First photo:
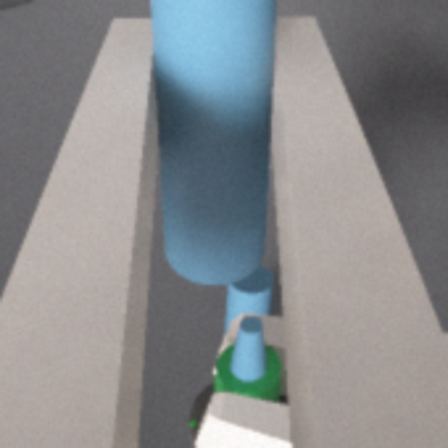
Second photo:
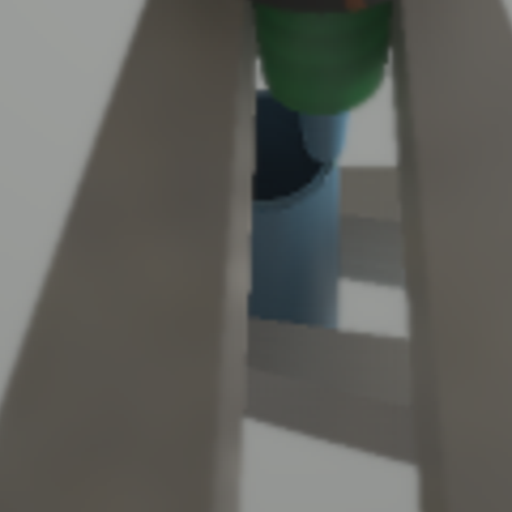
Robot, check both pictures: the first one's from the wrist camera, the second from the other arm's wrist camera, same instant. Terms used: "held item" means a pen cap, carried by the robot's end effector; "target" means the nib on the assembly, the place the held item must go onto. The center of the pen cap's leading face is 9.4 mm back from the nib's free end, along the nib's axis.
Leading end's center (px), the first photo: (214, 247)
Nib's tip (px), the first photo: (251, 324)
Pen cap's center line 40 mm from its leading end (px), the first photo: (213, 8)
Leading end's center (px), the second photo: (263, 147)
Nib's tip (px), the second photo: (324, 145)
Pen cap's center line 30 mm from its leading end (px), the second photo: (275, 299)
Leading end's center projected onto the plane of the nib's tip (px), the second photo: (259, 86)
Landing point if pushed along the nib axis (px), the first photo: (214, 288)

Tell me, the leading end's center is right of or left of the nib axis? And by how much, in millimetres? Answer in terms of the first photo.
Left, 5.3 mm

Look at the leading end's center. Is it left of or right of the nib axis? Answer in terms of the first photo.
Left

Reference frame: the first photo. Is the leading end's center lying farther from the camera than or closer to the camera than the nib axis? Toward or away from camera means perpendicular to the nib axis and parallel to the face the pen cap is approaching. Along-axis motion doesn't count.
Farther

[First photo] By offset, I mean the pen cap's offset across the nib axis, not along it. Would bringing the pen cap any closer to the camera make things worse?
No
